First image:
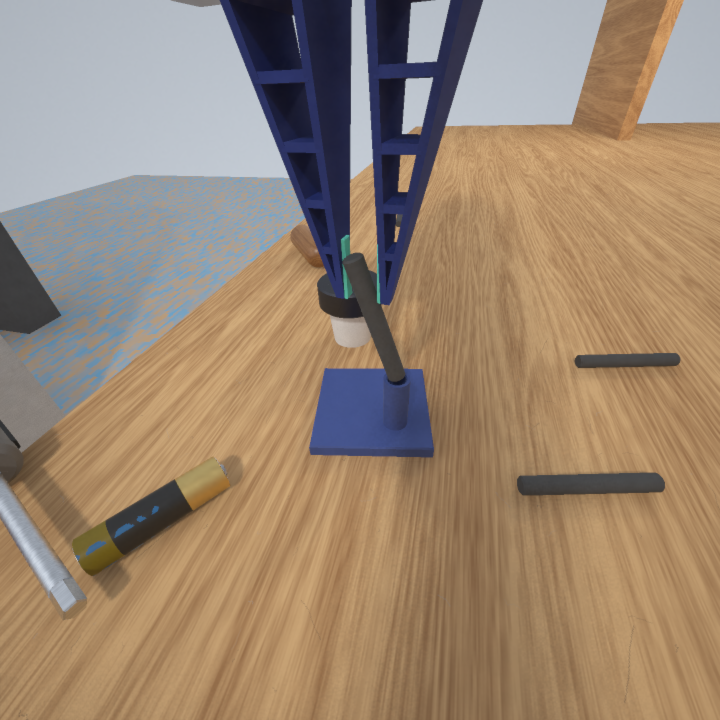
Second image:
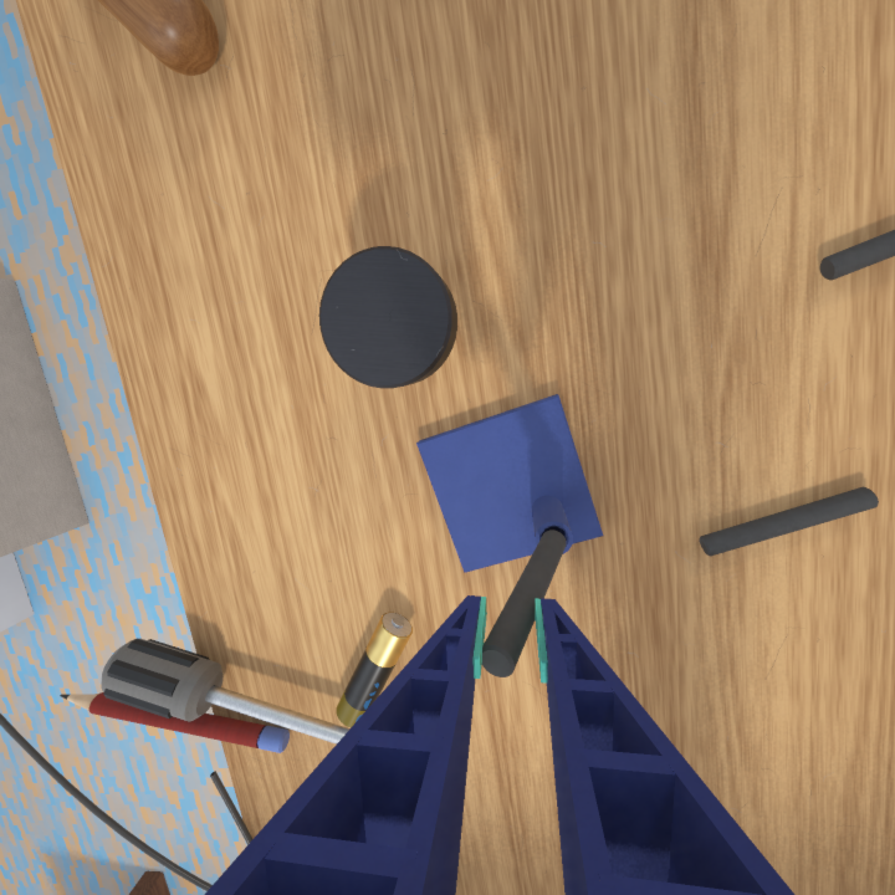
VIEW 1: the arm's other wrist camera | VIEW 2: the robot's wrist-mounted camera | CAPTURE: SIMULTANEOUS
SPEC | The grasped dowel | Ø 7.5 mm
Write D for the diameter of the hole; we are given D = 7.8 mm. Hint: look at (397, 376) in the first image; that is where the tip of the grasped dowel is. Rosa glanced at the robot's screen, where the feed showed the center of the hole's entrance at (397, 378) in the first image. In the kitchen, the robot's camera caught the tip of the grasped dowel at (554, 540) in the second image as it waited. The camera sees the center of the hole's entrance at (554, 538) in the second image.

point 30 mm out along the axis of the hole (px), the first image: (399, 316)
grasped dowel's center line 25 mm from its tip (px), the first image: (378, 328)
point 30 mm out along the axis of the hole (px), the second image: (565, 588)
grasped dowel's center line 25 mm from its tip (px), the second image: (533, 584)
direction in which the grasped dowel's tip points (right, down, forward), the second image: [0.43, -0.26, 0.86]
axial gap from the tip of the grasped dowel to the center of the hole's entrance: 1 mm
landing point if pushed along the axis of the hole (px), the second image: (553, 539)
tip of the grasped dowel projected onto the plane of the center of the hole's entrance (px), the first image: (396, 378)

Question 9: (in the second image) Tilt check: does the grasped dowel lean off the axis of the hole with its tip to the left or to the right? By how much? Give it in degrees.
18° right

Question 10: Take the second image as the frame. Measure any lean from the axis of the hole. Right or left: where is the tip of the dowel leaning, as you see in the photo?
right
